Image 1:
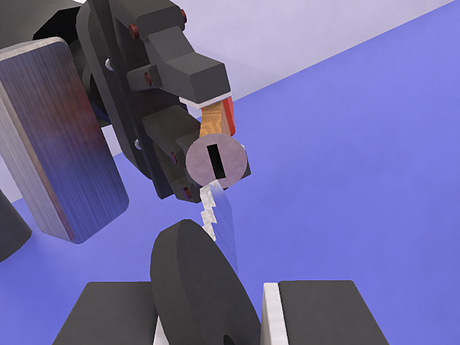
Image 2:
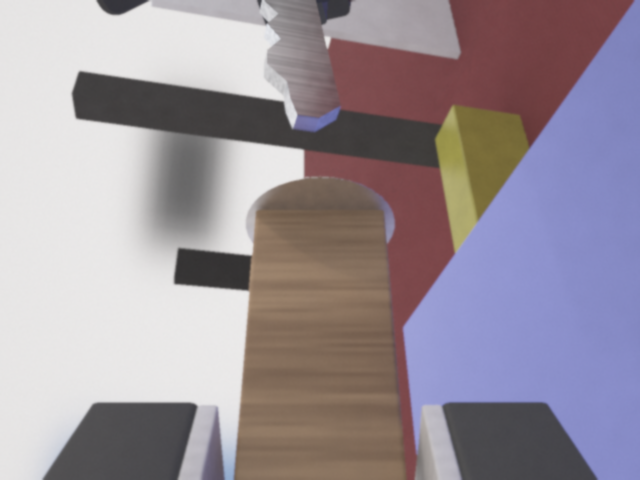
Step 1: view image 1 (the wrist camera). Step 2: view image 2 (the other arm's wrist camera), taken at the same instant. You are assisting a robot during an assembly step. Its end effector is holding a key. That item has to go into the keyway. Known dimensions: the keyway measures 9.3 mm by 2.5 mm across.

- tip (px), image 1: [215, 186]
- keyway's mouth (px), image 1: [216, 162]
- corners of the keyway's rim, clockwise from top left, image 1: [206, 145], [216, 143], [226, 177], [216, 179]
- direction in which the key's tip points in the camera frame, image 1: [-0.04, -0.32, 0.95]
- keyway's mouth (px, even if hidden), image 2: [319, 228]
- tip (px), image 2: [305, 123]
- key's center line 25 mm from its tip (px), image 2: [286, 11]
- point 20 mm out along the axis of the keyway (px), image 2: [319, 96]
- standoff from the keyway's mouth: 0.0158 m
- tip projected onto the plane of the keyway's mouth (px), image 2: [303, 230]
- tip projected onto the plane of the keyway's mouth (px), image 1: [216, 155]
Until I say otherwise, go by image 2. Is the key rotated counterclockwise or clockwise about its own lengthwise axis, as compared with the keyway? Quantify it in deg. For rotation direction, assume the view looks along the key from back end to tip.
counterclockwise, 16°
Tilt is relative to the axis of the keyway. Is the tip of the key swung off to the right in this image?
Yes.
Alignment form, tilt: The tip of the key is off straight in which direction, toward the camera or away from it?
The tip is off straight by 3° toward the camera.
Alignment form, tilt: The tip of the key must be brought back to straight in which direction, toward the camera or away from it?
The tip must be brought back 3° away from the camera.
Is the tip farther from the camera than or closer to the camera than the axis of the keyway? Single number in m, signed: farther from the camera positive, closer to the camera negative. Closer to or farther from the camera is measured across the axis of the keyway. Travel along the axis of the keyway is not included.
+0.0004
